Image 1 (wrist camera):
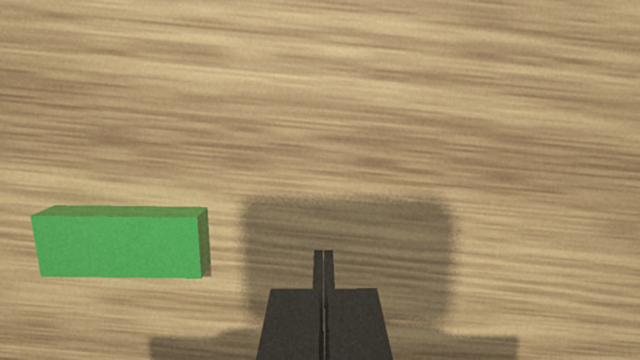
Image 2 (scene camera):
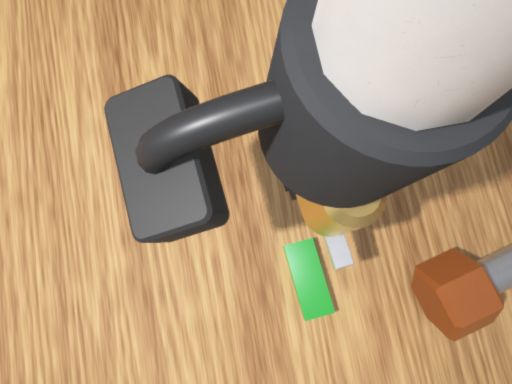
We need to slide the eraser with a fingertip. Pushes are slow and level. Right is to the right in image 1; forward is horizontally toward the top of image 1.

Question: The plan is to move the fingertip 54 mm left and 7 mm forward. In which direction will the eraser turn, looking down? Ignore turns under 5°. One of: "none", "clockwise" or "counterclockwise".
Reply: none

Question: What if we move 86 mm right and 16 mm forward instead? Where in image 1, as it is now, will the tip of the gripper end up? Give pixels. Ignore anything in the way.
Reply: (584, 219)

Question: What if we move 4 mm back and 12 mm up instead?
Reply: (323, 292)

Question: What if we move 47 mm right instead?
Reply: (463, 265)
